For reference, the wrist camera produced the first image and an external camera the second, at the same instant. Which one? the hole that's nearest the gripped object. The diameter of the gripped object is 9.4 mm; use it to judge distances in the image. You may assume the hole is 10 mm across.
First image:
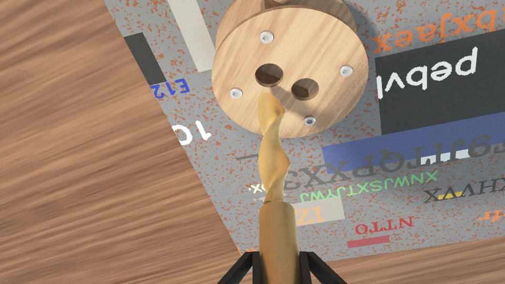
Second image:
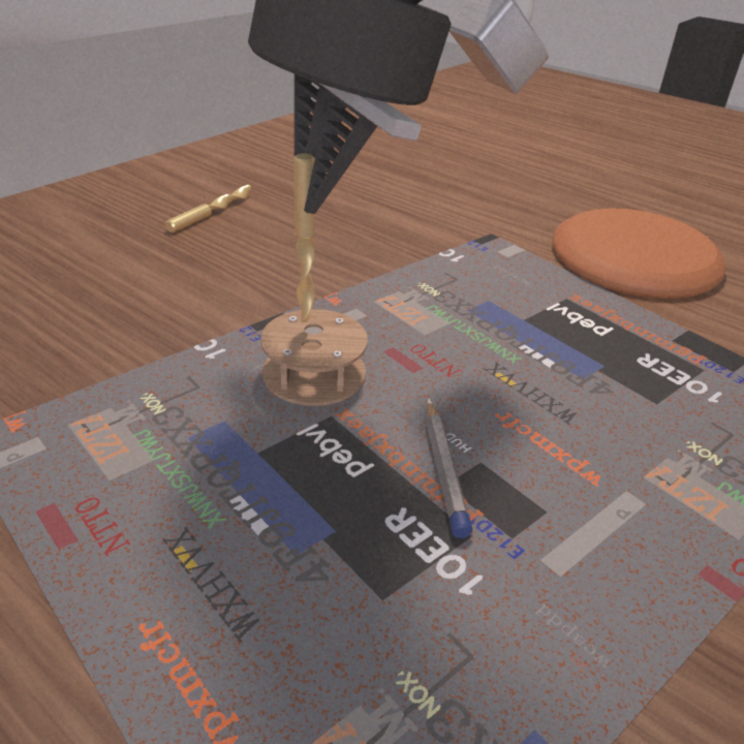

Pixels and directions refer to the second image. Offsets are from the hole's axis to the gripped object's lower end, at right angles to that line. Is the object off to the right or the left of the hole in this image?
The left
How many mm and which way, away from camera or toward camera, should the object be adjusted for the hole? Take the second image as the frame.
2.1 mm away from the camera.
